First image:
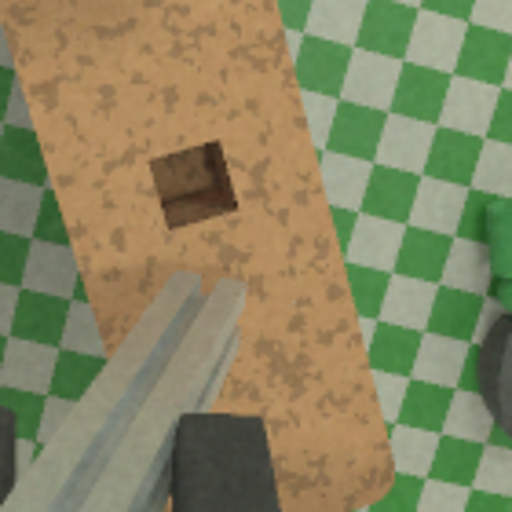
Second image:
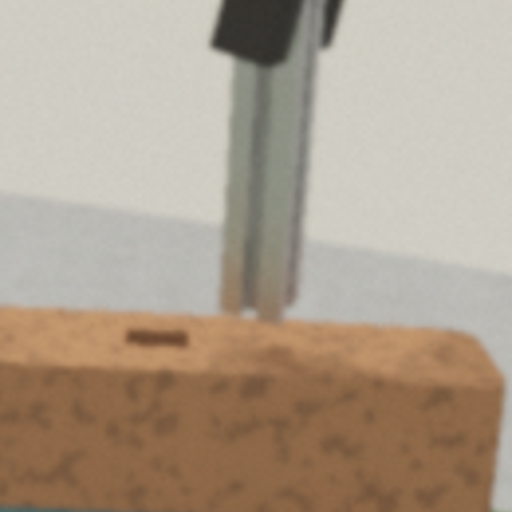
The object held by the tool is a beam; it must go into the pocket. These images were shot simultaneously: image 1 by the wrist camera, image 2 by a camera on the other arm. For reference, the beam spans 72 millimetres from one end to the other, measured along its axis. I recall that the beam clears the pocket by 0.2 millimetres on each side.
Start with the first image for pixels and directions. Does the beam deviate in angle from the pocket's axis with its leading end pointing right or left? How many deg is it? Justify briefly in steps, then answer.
Leading end at x=207, y=310
50 mm back along its center line: x=112, y=470
If it were straight, that would be at x=260, y=440
The difference has a component of 145.7 px left
At about 10.13 px/mm, that's 145.7 / 10.13 = 14.4 mm
Its tail end leans asin(14.4 / 50) = 17° that way, so its leading end points right
=> 17° right
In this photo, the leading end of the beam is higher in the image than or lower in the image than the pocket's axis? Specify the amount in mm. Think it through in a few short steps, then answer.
Leading end at x=207, y=310, pocket at x=193, y=185
Gap along the axis ≈ 7.2 mm
Pushed straight in, it lands at x=202, y=297
Its miss has a component of 112.2 px down in the image
Scale that way ≈ 6.91 px/mm
Offset = 112.2 / 6.91 = 16.2 mm
=> 16.2 mm lower
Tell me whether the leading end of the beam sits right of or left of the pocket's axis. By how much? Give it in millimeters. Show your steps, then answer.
Leading end at x=207, y=310, pocket at x=193, y=185
Gap along the axis ≈ 7.2 mm
Pushed straight in, it lands at x=202, y=297
Its miss has a component of 8.2 px right
Scale that way ≈ 7.02 px/mm
Offset = 8.2 / 7.02 = 1.2 mm
=> 1.2 mm right
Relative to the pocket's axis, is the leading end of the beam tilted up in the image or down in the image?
Up
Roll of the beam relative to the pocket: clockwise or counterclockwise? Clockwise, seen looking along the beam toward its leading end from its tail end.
Clockwise
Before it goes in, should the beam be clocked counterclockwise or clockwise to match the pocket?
counterclockwise
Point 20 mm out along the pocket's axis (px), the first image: x=208, y=210
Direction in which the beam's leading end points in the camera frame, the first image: [0.19, -0.30, 0.93]
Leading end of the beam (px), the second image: x=259, y=304
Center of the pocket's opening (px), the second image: x=156, y=338
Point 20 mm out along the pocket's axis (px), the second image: x=162, y=216
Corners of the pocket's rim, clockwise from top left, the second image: x=125, y=328, x=188, y=331, x=189, y=348, x=123, y=344
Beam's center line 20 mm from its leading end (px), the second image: x=267, y=192
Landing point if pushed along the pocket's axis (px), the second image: x=256, y=348
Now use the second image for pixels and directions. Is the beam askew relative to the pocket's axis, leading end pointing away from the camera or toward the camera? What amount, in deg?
17° away
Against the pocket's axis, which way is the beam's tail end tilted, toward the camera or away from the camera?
Toward
